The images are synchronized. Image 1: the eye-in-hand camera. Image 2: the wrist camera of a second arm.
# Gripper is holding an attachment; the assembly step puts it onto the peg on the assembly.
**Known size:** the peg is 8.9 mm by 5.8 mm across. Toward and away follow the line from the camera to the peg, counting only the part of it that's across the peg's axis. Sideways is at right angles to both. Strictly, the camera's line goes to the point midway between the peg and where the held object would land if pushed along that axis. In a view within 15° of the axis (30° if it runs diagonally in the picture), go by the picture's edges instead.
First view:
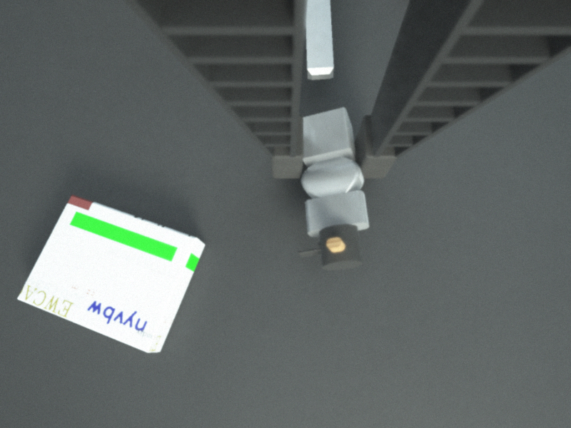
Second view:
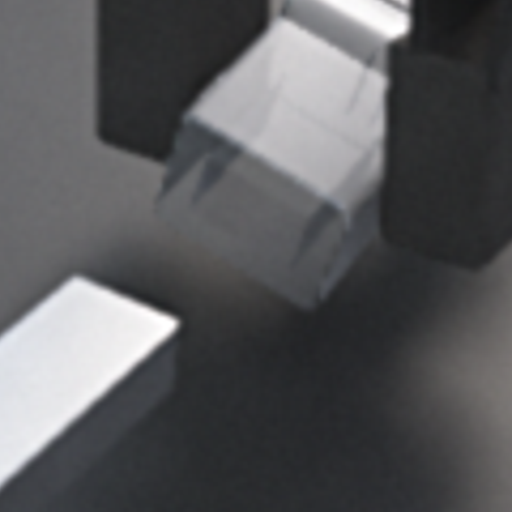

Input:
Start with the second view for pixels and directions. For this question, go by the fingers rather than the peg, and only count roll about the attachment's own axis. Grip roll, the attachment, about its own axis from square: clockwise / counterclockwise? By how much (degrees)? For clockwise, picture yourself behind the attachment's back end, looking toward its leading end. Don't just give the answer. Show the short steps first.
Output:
Across its leading end, its midline runs from [166, 165] to [331, 265]
Square in the fingers, that would run from [164, 189] to [335, 240]
So it's rolled about 19° counterclockwise
=> counterclockwise, 19°

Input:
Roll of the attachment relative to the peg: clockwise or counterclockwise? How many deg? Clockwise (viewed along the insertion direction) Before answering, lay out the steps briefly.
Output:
Across its leading end, its midline runs from [166, 165] to [331, 265]
Matched to the peg, that would run from [163, 183] to [335, 247]
So it's rolled about 15° counterclockwise
=> counterclockwise, 15°

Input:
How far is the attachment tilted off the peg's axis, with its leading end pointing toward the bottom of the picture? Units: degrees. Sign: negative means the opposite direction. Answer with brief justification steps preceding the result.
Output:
Leading end at [248, 214]
20 mm back along its center line: [363, 83]
If it were straight, that would be at [372, 106]
The difference has a component of 22.9 px toward the top of the picture
At about 11.86 px/mm, that's 22.9 / 11.86 = 1.9 mm
Its back end leans asin(1.9 / 20) = 5° that way, so its leading end points toward the bottom of the picture
=> +5

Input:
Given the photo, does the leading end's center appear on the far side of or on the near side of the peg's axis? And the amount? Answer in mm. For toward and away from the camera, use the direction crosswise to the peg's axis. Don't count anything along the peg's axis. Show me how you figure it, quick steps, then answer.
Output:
The second view: leading end at [248, 214], peg at [135, 322]
The first view: leading end at [326, 122], peg at [320, 76]
Let g be the gap along the axis, d the offset away from the second view's camera, and s the offset downward in the second view
s ≈ -0.5 mm
In the second view it looks 12.1 mm out along the axis: 0.74 g - 0.67 d = 12.1
In the first view it looks 14.6 mm out along the axis: 0.82 g + 0.48 d + 0.32 s = 14.6
Solving: g = 17.4 mm, d = 1.1 mm
=> far side, 1.1 mm
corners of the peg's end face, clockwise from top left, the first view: [311, 74], [329, 73], [329, 78], [311, 79]
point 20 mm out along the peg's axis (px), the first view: [322, 128]
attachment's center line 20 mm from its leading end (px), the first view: [332, 175]
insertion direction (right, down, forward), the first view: [-0.01, -0.96, 0.30]
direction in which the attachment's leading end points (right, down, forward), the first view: [-0.06, -0.92, 0.39]
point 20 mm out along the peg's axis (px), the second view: [278, 197]
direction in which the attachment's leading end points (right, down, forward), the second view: [-0.48, 0.44, -0.76]
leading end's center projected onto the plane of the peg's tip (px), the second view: [122, 324]
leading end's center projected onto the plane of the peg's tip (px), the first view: [323, 77]
